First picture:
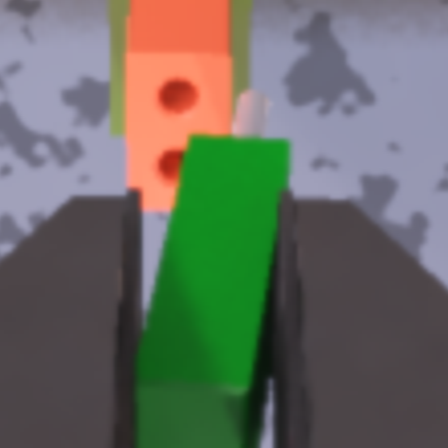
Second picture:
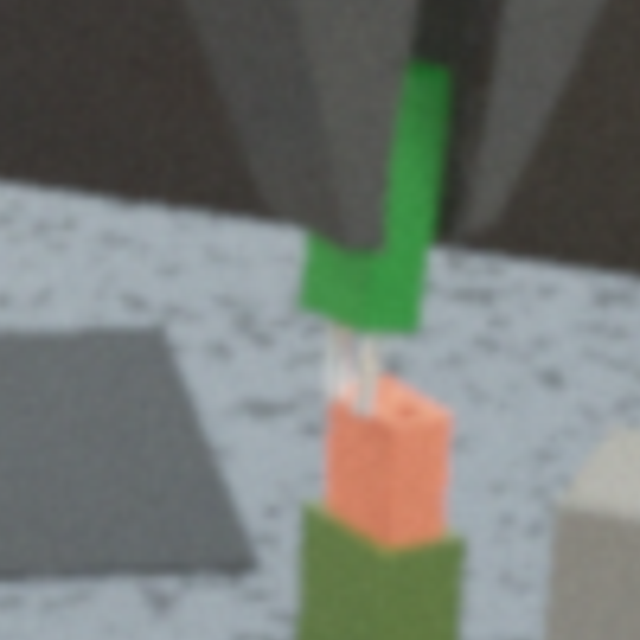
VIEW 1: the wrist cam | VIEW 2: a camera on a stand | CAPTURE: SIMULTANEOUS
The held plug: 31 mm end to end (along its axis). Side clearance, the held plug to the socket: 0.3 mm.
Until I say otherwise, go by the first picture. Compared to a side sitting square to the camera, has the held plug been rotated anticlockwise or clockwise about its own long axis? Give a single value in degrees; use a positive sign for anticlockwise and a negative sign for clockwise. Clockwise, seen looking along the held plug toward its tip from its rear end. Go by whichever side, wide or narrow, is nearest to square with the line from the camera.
+8
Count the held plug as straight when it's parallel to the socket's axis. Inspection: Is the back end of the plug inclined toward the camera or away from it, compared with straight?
The back end is inclined 4° away from the camera.
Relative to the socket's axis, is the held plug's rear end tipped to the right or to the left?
Left
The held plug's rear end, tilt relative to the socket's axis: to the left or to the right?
Left
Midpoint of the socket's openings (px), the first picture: x=178, y=133
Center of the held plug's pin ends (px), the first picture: x=253, y=136
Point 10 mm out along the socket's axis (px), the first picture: x=176, y=219
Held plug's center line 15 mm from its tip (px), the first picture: x=224, y=283
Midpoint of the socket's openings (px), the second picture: x=390, y=401
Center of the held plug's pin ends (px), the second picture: x=348, y=405
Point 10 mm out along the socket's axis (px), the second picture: x=396, y=296
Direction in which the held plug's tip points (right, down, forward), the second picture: [-0.10, 0.89, 0.44]
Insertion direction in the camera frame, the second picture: [-0.03, 0.83, 0.55]
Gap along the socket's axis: 0.5 mm
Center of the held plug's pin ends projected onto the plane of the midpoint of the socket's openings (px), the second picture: x=348, y=409
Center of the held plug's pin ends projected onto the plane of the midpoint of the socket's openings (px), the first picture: x=252, y=133
